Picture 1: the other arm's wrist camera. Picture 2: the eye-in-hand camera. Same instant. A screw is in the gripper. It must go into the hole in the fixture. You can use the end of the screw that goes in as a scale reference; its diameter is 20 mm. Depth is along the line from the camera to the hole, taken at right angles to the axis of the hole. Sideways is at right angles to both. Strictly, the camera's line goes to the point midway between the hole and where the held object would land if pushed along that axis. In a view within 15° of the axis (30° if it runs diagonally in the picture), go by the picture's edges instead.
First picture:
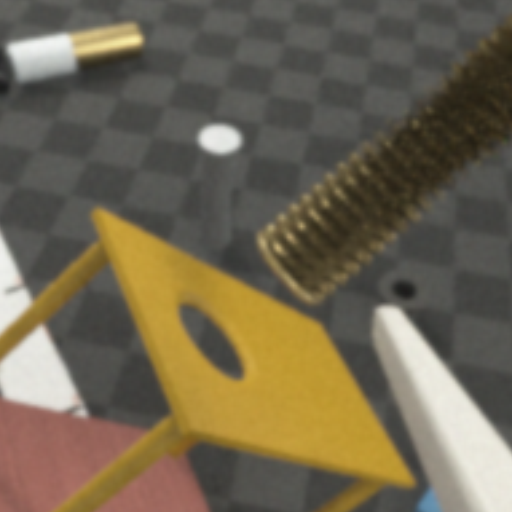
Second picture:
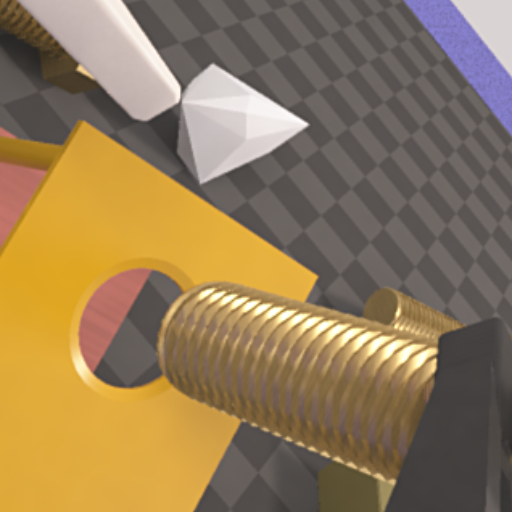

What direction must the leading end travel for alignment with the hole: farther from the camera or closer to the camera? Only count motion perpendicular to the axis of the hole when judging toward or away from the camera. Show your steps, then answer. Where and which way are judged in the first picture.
The first picture: leading end at (287, 269), hole at (217, 337)
The second picture: leading end at (209, 339), hole at (139, 329)
Let g be the gap along the axis, d the offset away from the first picture's camera, and s the offset downward in the first picture
s ≈ -1.3 mm
In the first picture it looks 19.8 mm out along the axis: 0.93 g + 0.36 d = 19.8
In the second picture it looks -2.5 mm across the axis (down is positive): 0.89 d + 0.45 s = -2.5
Solving: g = 22.1 mm, d = -2.2 mm
Answer: Farther
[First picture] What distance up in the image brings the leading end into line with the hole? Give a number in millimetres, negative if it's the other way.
-1.3
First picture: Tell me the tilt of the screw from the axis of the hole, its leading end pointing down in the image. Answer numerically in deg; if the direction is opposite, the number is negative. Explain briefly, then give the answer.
Leading end at (287, 269)
50 mm back along its center line: (482, 104)
If it were straight, that would be at (482, 104)
The difference has a component of 0.0 px down in the image
At about 5.27 px/mm, that's 0.0 / 5.27 = 0.0 mm
Its back end leans asin(0.0 / 50) = 0° that way
Answer: 0
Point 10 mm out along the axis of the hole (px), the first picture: (250, 308)
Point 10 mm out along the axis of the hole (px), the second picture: (167, 340)
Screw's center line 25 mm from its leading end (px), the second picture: (294, 368)
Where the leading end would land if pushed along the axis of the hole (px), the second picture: (146, 316)
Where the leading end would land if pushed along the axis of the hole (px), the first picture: (210, 334)
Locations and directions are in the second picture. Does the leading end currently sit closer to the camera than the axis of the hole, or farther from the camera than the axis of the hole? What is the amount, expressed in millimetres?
0.2 mm farther
